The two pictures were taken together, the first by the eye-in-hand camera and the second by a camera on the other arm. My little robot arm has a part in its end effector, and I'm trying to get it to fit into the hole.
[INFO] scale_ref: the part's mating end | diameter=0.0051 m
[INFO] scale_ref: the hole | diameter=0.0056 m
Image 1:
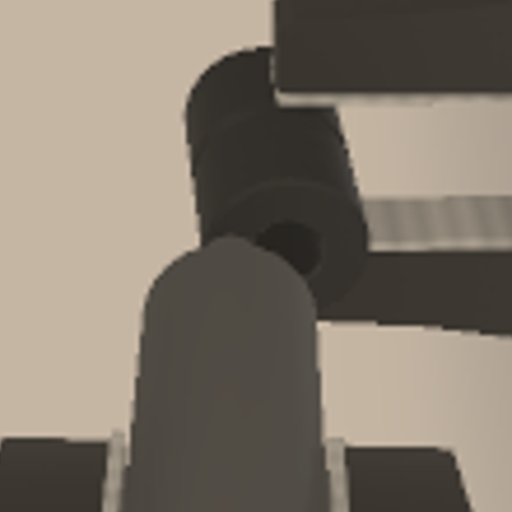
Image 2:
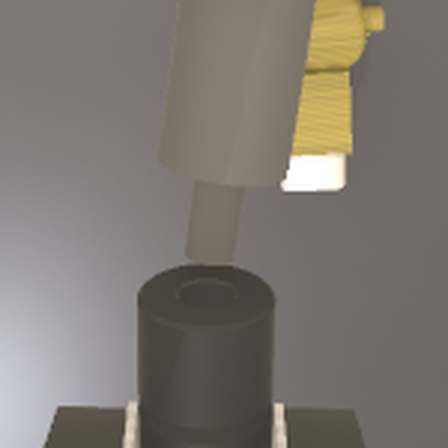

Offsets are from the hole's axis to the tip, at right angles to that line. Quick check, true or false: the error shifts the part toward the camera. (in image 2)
False
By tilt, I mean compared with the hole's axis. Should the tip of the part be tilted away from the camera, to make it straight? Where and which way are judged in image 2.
Yes
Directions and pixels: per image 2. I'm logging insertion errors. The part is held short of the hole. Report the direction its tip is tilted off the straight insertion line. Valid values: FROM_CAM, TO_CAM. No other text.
TO_CAM
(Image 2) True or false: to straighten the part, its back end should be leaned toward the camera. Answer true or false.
true
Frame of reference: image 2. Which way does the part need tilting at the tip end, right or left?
Right
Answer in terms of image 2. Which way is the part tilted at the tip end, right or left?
Left
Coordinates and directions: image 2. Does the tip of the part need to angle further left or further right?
Further right
